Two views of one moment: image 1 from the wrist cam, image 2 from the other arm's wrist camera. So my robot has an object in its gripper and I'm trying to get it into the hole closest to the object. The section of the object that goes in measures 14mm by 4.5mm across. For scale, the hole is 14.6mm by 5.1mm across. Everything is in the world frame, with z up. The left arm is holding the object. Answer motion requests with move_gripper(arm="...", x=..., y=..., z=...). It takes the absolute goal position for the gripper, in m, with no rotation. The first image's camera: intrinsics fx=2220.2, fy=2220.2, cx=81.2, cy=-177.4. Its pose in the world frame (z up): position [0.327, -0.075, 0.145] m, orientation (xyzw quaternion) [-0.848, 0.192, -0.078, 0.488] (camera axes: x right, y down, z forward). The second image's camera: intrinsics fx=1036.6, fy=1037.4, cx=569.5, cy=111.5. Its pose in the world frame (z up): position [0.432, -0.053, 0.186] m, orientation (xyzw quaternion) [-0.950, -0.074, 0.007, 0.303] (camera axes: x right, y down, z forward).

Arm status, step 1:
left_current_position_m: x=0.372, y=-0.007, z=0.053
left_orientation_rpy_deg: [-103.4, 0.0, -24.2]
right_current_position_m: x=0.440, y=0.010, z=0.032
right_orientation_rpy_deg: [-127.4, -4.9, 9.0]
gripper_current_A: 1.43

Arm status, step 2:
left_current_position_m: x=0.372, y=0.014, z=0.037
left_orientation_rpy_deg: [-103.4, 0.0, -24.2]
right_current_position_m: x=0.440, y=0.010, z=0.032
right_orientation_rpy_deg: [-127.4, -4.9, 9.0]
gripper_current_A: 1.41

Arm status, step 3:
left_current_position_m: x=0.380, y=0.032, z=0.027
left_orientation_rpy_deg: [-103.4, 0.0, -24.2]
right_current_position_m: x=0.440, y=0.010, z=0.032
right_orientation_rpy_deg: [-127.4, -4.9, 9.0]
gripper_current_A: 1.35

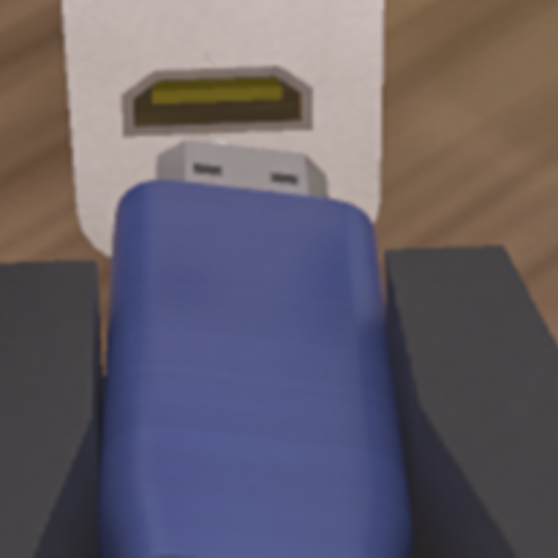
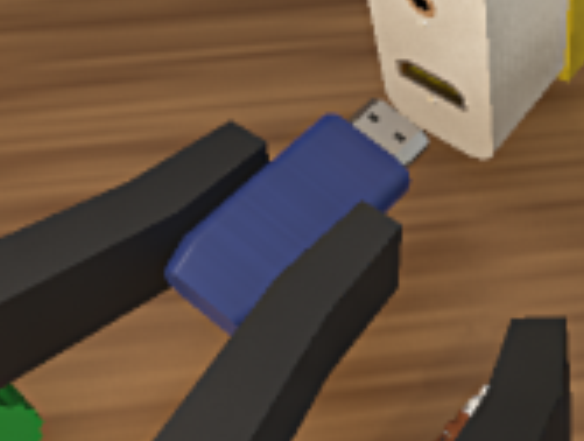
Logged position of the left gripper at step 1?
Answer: x=0.372, y=-0.007, z=0.053
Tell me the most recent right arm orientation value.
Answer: [-127.4, -4.9, 9.0]
